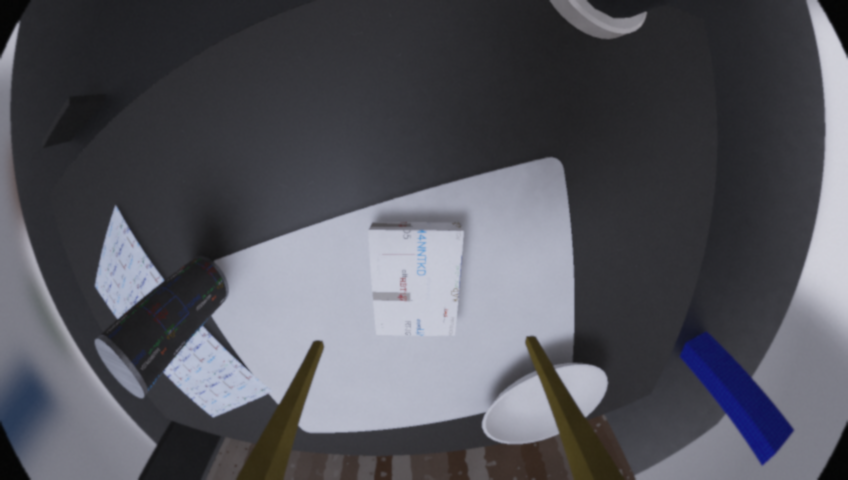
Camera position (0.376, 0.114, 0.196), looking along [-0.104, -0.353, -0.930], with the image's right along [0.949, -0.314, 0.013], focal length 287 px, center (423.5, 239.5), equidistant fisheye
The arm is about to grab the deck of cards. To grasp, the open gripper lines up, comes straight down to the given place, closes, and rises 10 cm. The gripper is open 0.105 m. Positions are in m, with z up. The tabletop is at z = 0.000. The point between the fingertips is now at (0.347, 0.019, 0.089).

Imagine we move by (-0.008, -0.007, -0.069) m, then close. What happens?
The fingers miss it, and close on air.

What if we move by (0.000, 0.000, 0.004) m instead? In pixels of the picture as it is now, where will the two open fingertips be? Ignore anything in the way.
(321, 348) and (527, 343)

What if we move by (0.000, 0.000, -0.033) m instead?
(338, 308) and (509, 304)

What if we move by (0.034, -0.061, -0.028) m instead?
(421, 368) and (565, 355)

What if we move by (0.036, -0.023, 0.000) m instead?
(403, 361) and (585, 345)
